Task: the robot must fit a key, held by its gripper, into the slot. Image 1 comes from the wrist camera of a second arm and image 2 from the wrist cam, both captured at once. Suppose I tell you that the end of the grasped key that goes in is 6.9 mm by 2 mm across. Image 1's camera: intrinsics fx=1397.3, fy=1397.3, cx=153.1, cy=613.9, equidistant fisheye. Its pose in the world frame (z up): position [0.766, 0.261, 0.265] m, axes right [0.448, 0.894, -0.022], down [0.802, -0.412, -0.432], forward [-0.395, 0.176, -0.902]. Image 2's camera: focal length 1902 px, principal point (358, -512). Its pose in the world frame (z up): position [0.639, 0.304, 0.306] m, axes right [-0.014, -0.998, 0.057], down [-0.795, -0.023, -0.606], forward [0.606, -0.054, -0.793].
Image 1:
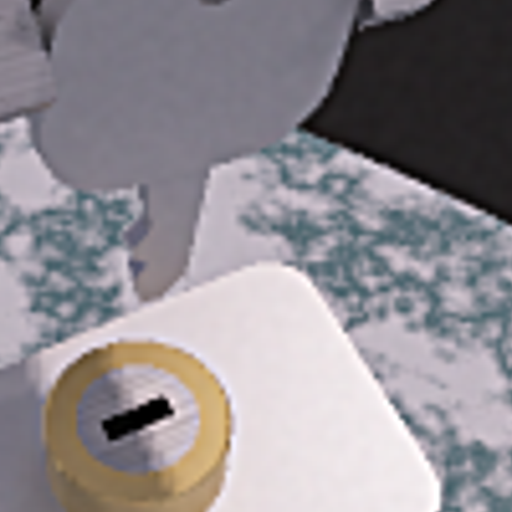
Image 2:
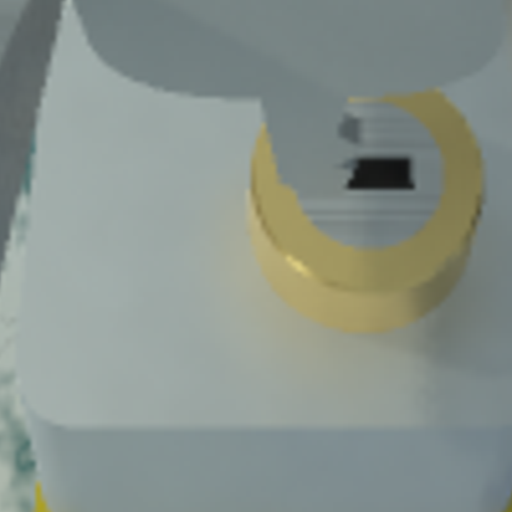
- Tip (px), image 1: (146, 293)
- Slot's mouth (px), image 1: (137, 418)
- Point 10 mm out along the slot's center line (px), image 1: (138, 369)
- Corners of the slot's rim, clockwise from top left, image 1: (98, 422), (164, 394), (176, 414), (110, 443)
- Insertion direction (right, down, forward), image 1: [-0.02, 0.36, 0.93]
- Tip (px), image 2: (328, 185)
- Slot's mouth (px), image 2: (368, 172)
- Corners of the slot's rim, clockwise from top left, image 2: (323, 156), (412, 157), (413, 188), (323, 188)
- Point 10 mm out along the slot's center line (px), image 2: (375, 121)
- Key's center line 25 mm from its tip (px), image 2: (300, 39)
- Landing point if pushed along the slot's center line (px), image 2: (321, 246)
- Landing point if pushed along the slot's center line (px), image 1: (144, 358)
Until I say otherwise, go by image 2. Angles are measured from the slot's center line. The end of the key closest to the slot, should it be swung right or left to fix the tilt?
It should be swung left.
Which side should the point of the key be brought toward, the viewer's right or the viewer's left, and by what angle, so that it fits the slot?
The viewer's left, 7°
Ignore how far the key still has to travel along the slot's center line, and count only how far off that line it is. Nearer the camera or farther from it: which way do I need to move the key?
Farther from it.
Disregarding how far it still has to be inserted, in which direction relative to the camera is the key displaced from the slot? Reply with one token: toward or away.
toward
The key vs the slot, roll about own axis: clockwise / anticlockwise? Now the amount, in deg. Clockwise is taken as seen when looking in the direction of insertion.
Clockwise, 2 deg
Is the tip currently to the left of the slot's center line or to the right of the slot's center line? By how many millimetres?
Left, 3.1 mm
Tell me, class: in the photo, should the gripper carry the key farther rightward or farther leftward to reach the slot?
It should carry it farther rightward.
